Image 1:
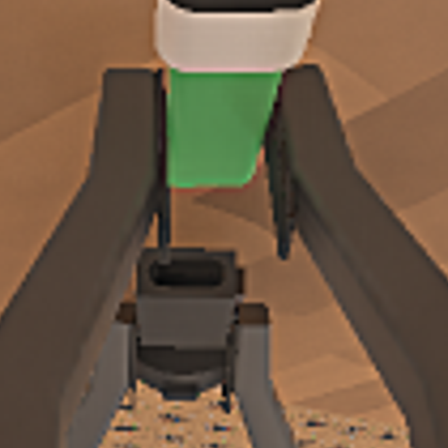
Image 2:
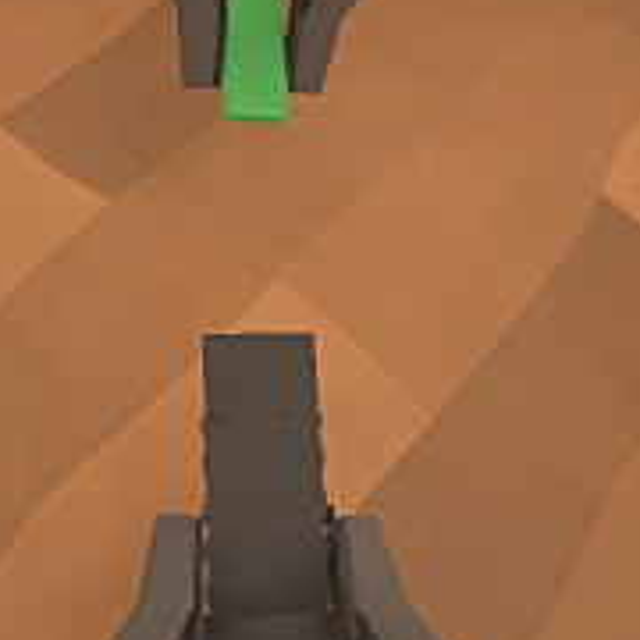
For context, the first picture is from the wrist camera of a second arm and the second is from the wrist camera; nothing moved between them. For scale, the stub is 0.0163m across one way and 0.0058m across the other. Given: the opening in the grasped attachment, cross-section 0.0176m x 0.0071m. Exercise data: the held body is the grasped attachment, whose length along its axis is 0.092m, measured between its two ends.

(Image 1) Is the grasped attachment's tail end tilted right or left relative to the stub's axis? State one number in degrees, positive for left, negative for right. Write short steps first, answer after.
Leading end at (186, 272)
50 mm back along its center line: (183, 323)
If it were straight, that would be at (176, 323)
The difference has a component of 6.9 px right
At about 3.66 px/mm, that's 6.9 / 3.66 = 1.9 mm
Its tail end leans asin(1.9 / 50) = 2° that way, so its leading end points left
Answer: -2
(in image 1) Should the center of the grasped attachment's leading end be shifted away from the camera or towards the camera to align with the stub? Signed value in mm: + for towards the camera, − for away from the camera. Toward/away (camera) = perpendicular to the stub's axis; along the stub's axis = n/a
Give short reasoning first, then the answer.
Image 1: leading end at (186, 272), stub at (207, 174)
Image 2: leading end at (256, 341), stub at (255, 119)
Let g be the gap along the axis, d the offset away from image 1's camera, and s the offset to the right in image 1
s ≈ -0.3 mm
In image 1 it looks 23.6 mm out along the axis: 0.39 g - 0.92 d = 23.6
In image 2 it looks 46.3 mm out along the axis: 0.83 g + 0.55 d - 0.05 s = 46.3
Solving: g = 56.8 mm, d = -1.6 mm
Answer: -1.6
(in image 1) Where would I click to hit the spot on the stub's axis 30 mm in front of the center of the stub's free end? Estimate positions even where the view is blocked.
(196, 228)
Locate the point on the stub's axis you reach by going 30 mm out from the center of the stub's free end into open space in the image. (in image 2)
(257, 231)
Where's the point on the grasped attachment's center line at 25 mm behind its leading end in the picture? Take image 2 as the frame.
(262, 459)
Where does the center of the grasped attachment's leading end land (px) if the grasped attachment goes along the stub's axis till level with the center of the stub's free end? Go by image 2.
(253, 115)
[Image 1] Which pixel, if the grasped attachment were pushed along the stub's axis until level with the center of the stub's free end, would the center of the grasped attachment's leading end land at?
(203, 183)
